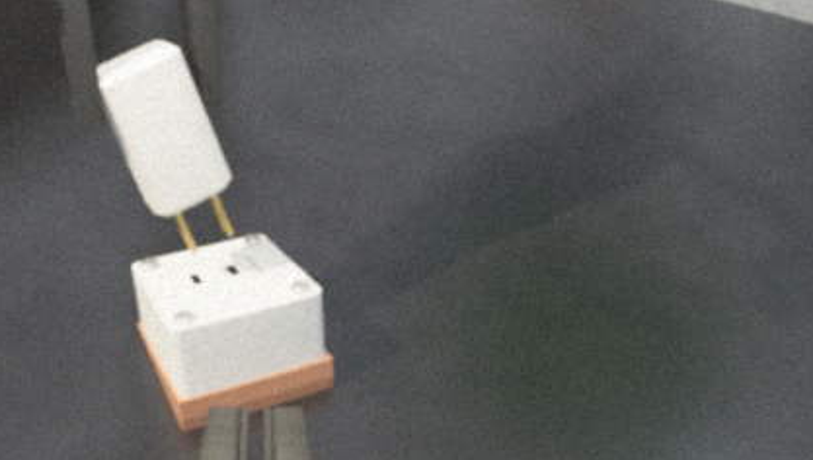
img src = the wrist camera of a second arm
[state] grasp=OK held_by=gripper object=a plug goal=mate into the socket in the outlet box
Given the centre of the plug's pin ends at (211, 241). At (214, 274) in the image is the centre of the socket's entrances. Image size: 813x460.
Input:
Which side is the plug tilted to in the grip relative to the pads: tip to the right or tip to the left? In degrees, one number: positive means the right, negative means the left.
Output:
15.6

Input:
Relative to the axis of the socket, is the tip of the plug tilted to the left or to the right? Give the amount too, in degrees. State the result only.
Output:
Right, 15.2°

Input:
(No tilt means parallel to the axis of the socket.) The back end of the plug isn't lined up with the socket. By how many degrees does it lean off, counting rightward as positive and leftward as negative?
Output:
-15.2°

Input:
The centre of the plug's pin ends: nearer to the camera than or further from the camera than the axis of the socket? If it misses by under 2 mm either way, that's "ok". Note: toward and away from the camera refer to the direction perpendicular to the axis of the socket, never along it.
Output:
ok

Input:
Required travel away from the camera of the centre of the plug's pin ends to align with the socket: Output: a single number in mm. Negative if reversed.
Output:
0.9

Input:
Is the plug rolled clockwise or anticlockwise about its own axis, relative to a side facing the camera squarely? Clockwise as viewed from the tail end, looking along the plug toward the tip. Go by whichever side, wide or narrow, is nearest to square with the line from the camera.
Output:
Anticlockwise

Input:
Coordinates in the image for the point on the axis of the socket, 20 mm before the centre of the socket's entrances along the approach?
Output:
(207, 218)

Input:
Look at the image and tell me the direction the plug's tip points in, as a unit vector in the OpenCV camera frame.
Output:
[0.34, 0.87, 0.36]

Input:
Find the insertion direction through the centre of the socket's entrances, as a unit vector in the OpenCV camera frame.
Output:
[0.09, 0.95, 0.29]

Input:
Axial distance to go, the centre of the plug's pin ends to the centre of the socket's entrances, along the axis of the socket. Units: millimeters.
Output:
12.3 mm

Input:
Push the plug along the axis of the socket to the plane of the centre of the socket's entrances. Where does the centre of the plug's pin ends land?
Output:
(215, 275)
